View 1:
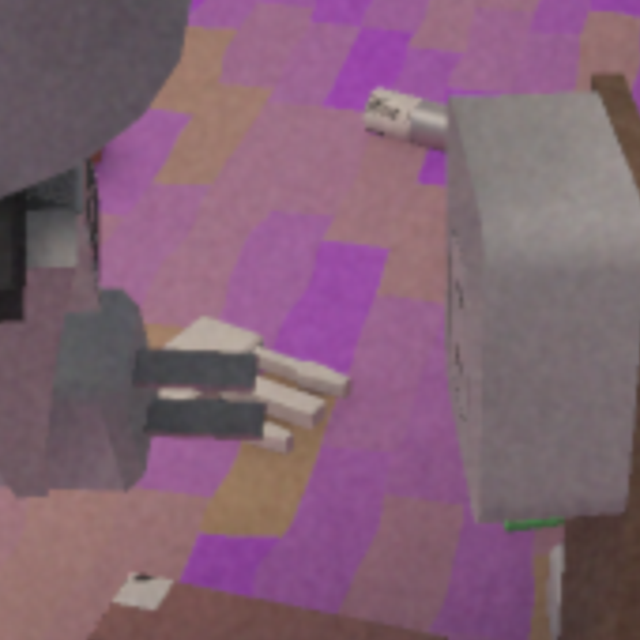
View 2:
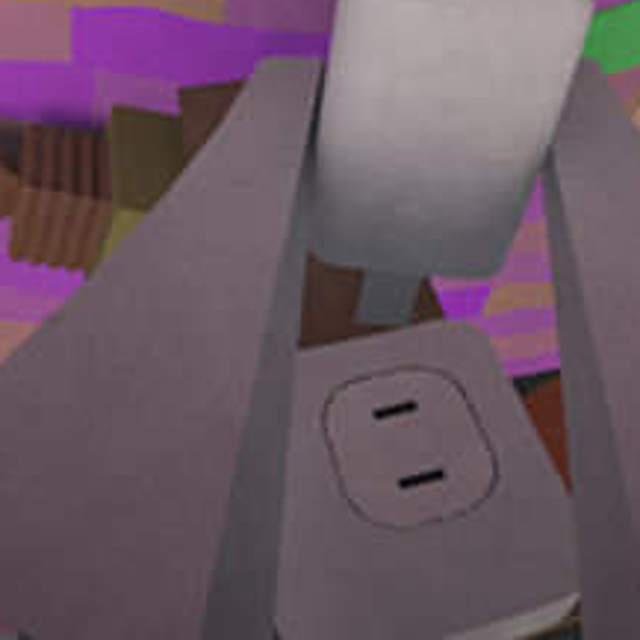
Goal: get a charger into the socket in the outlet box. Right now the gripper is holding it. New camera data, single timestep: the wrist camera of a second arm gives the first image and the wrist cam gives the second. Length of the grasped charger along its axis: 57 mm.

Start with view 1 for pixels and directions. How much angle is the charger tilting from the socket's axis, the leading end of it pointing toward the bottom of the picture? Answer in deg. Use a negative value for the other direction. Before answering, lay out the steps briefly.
Leading end at (260, 397)
30 mm back along its center line: (59, 389)
If it were straight, that would be at (54, 410)
The difference has a component of 21.1 px toward the top of the picture
At about 6.73 px/mm, that's 21.1 / 6.73 = 3.1 mm
Its tail end leans asin(3.1 / 30) = 6° that way, so its leading end points toward the bottom of the picture
=> 6
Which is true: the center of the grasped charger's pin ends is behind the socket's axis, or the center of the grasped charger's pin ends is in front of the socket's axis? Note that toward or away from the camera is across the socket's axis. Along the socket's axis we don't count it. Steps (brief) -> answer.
View 1: leading end at (260, 397), socket at (459, 327)
View 2: leading end at (382, 283), socket at (407, 444)
Let g be the gap along the axis, d the offset away from view 1's camera, and s the offset downward in view 1
s ≈ 8.8 mm
In view 1 it looks 30.4 mm out along the axis: 0.99 g + 0.1 d = 30.4
In view 2 it looks 21.8 mm out along the axis: 0.4 g + 0.72 d + 0.57 s = 21.8
Solving: g = 30.0 mm, d = 6.6 mm
=> Behind
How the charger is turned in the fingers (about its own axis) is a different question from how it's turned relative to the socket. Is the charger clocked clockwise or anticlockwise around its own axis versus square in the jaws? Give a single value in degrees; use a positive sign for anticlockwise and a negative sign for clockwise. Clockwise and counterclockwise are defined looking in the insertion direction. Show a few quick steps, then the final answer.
Across its leading end, its midline runs from (258, 415) to (263, 380)
Square in the fingers, that would run from (258, 415) to (263, 380)
So it's rolled about 0°
=> 0
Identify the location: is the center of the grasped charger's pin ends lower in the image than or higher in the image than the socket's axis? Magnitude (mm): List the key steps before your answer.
Leading end at (260, 397), socket at (459, 327)
Gap along the axis ≈ 29.8 mm
Pushed straight in, it lands at (458, 385)
Its miss has a component of 58.4 px toward the bottom of the picture
Scale that way ≈ 6.62 px/mm
Offset = 58.4 / 6.62 = 8.8 mm
=> 8.8 mm lower
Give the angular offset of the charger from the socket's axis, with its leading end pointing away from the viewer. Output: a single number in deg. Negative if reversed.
-8
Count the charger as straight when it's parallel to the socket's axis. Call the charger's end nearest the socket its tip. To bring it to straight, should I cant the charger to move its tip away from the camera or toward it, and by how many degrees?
Tip away from the camera, 8°
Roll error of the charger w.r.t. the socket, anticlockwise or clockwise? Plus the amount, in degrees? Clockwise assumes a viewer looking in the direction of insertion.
18 degrees clockwise
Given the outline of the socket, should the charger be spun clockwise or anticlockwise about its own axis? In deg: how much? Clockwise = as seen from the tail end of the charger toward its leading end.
18 degrees anticlockwise
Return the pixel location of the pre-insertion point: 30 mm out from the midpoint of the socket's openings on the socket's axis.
(255, 338)
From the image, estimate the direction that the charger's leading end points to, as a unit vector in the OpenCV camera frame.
[1.00, 0.04, 0.04]
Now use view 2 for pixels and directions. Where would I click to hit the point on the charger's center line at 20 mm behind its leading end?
(407, 183)
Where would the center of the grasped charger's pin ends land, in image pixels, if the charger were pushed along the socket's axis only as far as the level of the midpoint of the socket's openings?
(388, 385)
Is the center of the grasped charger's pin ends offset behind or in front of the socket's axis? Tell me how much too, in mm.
10.7 mm behind
